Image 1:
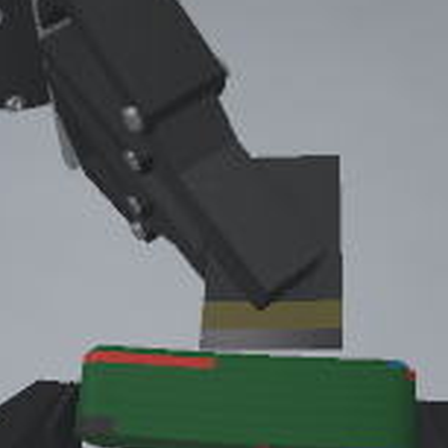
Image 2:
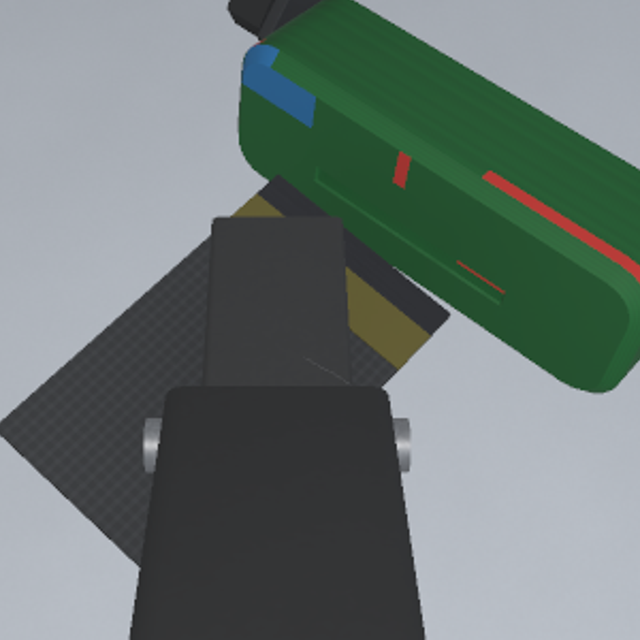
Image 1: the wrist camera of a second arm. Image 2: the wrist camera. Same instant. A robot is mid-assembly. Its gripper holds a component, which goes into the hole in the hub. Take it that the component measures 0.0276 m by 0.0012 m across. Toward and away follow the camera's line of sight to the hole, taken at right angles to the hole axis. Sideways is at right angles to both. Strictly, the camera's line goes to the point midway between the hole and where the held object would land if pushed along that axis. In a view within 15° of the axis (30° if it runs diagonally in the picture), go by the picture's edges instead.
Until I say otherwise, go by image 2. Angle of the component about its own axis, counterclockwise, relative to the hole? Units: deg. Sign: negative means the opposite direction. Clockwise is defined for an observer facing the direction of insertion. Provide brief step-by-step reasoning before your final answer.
Across its tip, its midline runs from [278, 176] to [450, 315]
Matched to the hole, that would run from [277, 186] to [452, 307]
So it's rolled about 8° clockwise
So: -8
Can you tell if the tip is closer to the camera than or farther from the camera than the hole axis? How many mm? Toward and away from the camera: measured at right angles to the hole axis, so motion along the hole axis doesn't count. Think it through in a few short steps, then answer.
Image 2: tip at [362, 244], hole at [405, 234]
Image 1: tip at [270, 349], hole at [253, 370]
Let g be the gap along the axis, d the offset away from image 2's camera, and s the offset downward in image 2
s ≈ -2.5 mm
In image 2 it looks 4.8 mm out along the axis: 0.79 g + 0.61 d + 0.01 s = 4.8
In image 1 it looks 4.2 mm out along the axis: 0.97 g - 0.21 d - 0.1 s = 4.2
Solving: g = 4.5 mm, d = 2.1 mm
So: 2.1 mm farther
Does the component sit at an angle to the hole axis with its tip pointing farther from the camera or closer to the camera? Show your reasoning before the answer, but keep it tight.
Tip at [362, 244]
30 mm back along its center line: [190, 409]
If it were straight, that would be at [190, 389]
The difference has a component of 15.2 px farther from the camera
At about 3.82 px/mm, that's 15.2 / 3.82 = 4.0 mm
Its back end leans asin(4.0 / 30) = 8° that way, so its tip points closer to the camera
So: Closer
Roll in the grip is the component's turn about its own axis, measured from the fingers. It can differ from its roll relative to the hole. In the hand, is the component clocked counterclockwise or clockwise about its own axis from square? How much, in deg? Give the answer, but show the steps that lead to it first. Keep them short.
Across its tip, its midline runs from [278, 176] to [450, 315]
Square in the fingers, that would run from [278, 193] to [453, 300]
So it's rolled about 14° clockwise
So: 14 degrees clockwise
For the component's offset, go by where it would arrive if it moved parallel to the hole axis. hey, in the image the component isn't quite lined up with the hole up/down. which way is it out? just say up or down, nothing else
up
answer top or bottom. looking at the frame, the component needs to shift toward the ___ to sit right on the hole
bottom
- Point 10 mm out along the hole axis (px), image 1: [255, 319]
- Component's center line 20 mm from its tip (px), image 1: [274, 259]
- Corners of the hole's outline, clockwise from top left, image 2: [317, 169], [503, 293], [499, 304], [316, 180]
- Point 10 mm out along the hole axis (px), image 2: [354, 278]
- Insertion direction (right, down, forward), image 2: [0.66, -0.56, 0.51]
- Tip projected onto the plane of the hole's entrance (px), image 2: [384, 225]
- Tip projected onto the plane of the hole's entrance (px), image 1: [269, 371]
